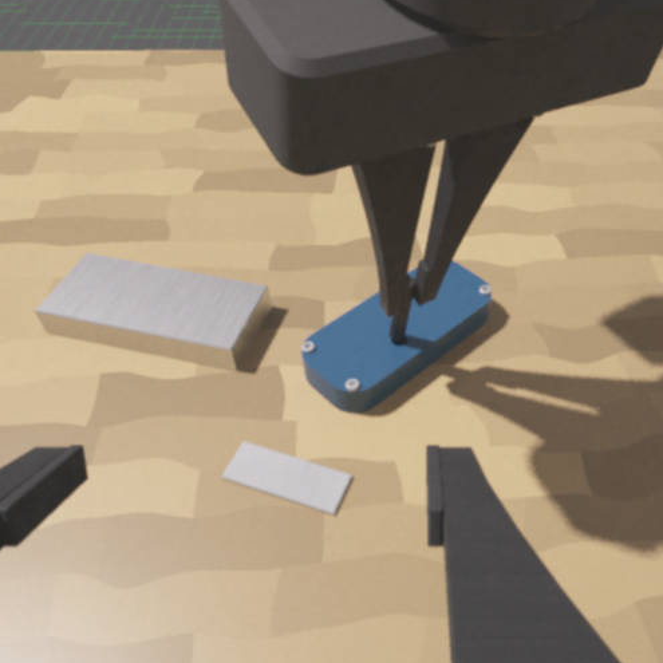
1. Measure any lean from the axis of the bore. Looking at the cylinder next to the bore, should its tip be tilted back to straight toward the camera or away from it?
Its tip should be tilted back toward the camera.
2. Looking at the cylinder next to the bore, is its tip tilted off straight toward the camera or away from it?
Its tip is tilted off away from the camera.
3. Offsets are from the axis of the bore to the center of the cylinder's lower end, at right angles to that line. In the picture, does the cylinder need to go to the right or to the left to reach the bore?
It needs to go to the right.
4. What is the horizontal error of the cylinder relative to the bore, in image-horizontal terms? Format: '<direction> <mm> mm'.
left 1 mm
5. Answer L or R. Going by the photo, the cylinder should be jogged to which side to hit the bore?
R
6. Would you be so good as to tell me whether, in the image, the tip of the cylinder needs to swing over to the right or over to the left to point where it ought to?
It needs to swing 6.4° over to the right.
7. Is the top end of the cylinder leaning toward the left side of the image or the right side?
Right side
